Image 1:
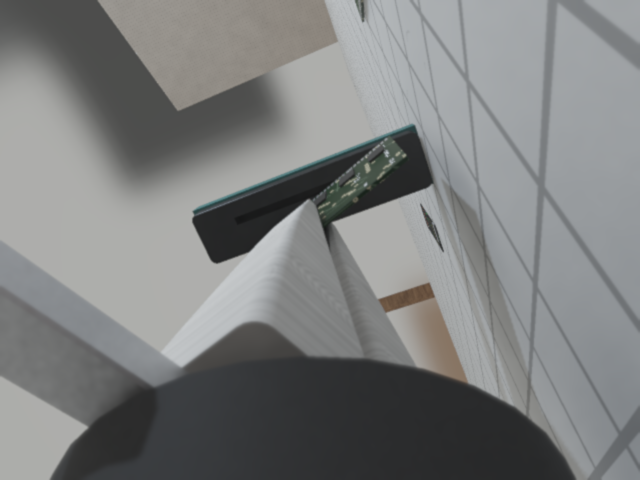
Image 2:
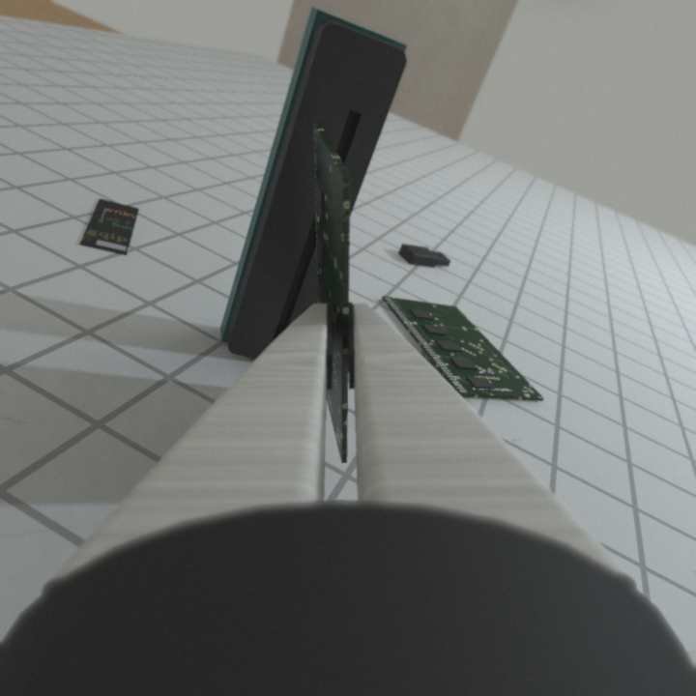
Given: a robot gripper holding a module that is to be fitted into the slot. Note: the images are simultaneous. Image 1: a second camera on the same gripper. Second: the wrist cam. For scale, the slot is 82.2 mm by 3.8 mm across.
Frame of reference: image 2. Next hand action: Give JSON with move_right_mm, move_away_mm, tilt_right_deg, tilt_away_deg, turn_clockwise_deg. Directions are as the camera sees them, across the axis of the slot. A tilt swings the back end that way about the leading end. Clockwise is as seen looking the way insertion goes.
{"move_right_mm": 0.7, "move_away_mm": 0.1, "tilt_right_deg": 2, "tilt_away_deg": 1, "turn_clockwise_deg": 19}
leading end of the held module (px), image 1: (315, 199)
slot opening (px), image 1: (316, 191)
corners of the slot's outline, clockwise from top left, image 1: (234, 217), (401, 154), (404, 162), (237, 225)
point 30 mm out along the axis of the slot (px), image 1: (311, 206)
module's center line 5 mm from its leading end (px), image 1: (314, 202)
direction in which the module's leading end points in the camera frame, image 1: [0.04, -0.34, 0.94]
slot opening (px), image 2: (313, 237)
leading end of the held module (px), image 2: (318, 258)
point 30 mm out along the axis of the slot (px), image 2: (329, 278)
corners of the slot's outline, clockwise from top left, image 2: (350, 110), (361, 114), (282, 341), (272, 339)
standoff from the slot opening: 15.7 mm
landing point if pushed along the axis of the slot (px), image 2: (310, 237)
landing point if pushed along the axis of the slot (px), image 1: (317, 192)
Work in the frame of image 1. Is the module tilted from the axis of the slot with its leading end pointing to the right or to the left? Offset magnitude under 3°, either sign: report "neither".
neither
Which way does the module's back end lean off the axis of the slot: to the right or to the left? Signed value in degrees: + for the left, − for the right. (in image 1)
-1
